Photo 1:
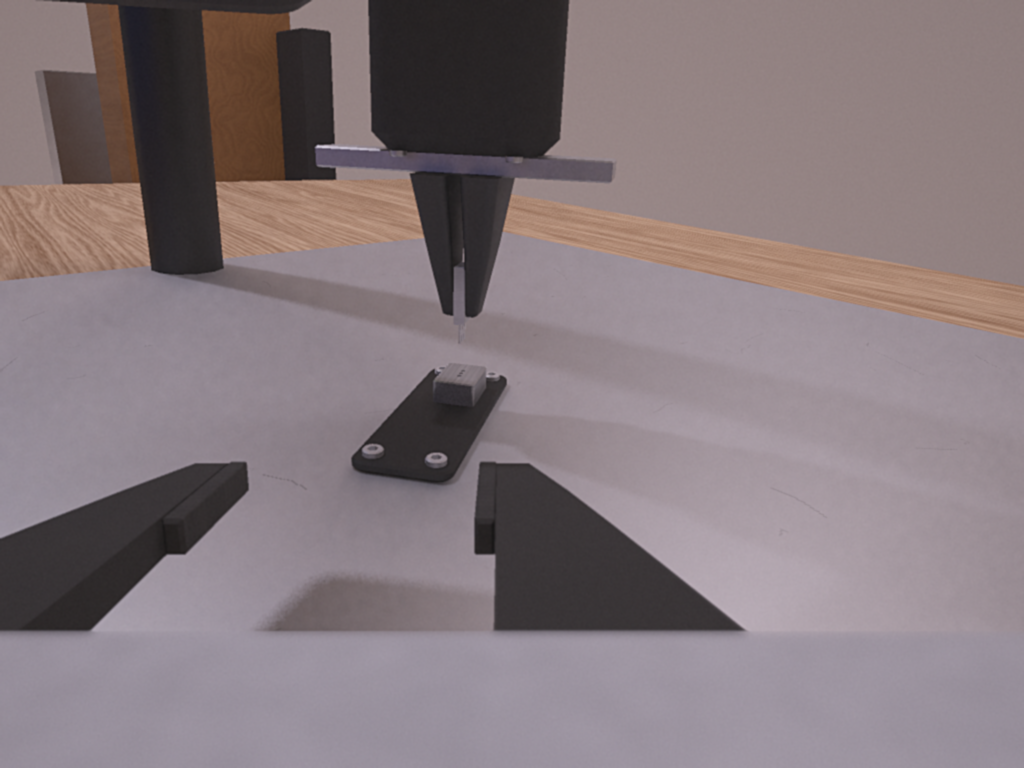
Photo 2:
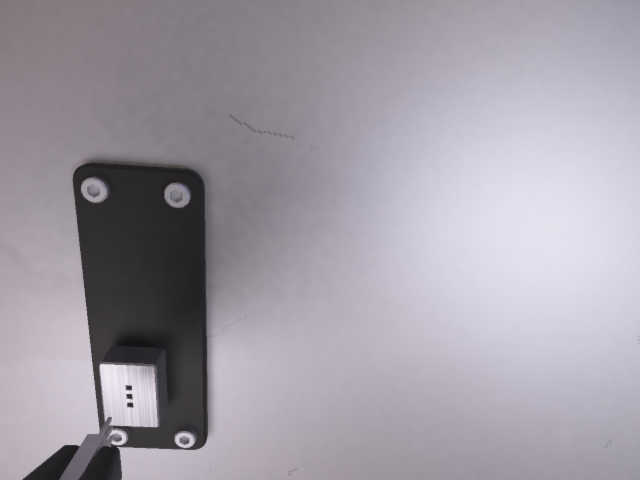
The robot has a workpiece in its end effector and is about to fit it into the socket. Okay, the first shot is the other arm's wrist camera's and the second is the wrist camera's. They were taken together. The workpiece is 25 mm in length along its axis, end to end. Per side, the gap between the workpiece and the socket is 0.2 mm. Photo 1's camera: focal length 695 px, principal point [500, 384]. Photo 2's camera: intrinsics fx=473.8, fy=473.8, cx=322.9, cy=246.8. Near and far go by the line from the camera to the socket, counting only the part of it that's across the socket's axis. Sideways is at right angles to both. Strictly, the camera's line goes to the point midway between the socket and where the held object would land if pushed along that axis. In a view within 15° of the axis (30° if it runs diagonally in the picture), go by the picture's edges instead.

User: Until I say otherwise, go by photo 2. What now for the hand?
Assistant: It's lined up and straight, so guide it straight in.
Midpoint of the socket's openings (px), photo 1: [460, 373]
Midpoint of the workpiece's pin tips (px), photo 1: [461, 341]
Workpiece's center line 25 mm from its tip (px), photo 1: [463, 265]
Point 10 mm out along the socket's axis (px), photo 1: [461, 344]
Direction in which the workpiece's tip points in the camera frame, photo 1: [-0.04, 0.93, 0.36]
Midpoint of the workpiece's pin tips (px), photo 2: [111, 427]
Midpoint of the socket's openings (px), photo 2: [129, 396]
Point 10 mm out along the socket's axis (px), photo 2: [113, 424]
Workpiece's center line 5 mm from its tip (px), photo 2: [101, 444]
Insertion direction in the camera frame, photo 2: [-0.02, -0.34, 0.94]
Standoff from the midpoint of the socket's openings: 11.3 mm
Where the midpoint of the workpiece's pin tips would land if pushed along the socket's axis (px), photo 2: [129, 395]
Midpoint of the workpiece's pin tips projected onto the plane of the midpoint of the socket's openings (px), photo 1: [460, 373]

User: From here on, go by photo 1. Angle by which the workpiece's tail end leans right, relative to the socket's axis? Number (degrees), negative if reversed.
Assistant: 0
